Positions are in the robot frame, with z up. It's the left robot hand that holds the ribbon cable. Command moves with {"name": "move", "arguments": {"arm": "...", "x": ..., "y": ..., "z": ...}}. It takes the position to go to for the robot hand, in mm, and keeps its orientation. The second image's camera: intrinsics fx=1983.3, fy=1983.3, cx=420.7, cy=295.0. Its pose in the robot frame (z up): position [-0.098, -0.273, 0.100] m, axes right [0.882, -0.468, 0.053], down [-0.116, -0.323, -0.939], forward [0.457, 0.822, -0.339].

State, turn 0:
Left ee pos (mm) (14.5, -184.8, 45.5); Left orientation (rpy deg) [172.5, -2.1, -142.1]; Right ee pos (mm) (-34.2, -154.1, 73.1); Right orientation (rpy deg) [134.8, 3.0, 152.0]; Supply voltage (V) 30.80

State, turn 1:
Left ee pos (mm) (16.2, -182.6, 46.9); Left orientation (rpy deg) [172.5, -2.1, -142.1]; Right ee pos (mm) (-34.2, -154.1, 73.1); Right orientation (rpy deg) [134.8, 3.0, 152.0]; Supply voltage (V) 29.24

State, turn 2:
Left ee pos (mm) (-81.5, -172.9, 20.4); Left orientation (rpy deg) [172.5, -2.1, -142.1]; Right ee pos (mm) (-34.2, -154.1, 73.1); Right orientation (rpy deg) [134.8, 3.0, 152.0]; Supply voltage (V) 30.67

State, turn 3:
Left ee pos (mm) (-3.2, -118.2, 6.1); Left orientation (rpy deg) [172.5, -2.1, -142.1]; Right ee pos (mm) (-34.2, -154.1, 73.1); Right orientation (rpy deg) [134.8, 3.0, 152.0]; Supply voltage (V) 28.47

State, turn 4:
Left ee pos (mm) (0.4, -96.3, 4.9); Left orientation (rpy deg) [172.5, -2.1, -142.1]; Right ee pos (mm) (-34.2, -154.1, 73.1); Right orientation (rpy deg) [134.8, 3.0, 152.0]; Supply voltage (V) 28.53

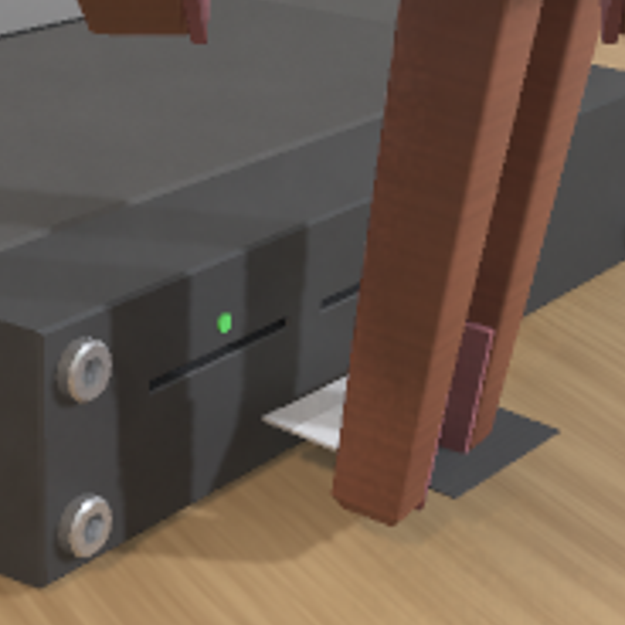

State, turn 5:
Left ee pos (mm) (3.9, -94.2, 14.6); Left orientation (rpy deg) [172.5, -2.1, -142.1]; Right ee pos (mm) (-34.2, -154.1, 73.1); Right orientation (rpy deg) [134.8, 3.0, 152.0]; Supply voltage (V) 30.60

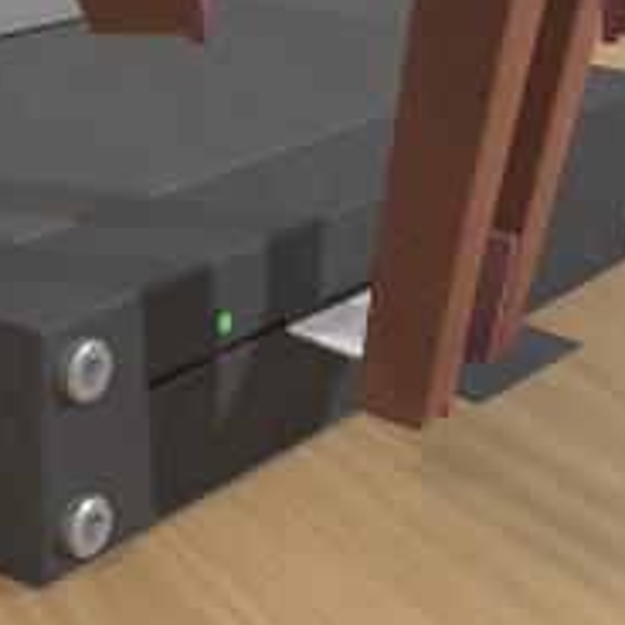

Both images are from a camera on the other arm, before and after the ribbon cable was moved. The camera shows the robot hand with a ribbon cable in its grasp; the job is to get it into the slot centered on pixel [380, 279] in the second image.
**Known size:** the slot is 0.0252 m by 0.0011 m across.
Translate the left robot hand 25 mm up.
{"name": "move", "arguments": {"arm": "left", "x": 3.9, "y": -94.2, "z": 39.6}}
